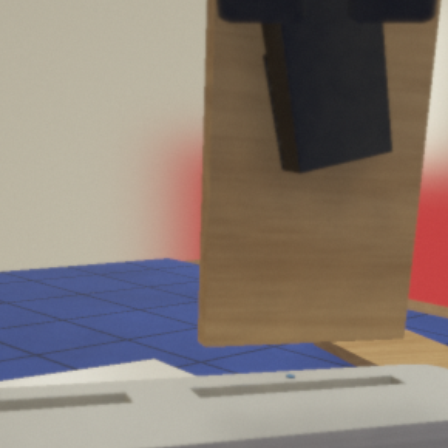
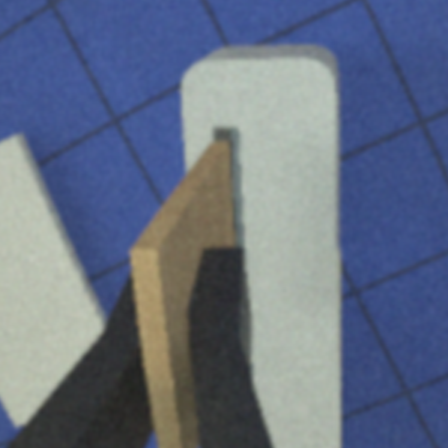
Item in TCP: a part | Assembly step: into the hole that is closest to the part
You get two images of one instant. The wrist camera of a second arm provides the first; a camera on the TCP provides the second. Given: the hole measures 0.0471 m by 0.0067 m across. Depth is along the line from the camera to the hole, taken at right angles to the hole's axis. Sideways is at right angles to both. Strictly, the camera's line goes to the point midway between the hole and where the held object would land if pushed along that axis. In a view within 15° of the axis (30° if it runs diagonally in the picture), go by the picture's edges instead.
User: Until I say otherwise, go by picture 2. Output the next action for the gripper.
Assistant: It's lined up and straight, so push it straight in.
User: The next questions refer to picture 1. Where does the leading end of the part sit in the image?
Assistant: (305, 340)
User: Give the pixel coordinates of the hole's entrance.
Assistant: (303, 385)
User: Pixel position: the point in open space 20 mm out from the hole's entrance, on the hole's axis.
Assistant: (309, 290)
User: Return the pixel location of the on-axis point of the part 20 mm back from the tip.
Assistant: (312, 241)
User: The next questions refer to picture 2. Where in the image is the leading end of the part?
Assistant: (225, 230)
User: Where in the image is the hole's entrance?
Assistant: (230, 216)
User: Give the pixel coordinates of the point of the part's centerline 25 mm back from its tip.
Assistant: (207, 269)
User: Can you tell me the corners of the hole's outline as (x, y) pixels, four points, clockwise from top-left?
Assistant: (212, 127), (239, 127), (248, 299), (224, 299)
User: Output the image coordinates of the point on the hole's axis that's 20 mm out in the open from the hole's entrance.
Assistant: (218, 244)
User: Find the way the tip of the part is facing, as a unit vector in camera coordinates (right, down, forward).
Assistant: [0.00, -0.42, 0.91]
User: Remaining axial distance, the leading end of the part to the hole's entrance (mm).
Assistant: 9.6 mm
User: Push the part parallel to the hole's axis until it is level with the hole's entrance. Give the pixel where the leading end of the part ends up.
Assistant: (231, 217)
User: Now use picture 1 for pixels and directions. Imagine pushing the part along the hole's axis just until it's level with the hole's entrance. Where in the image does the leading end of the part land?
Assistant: (302, 385)
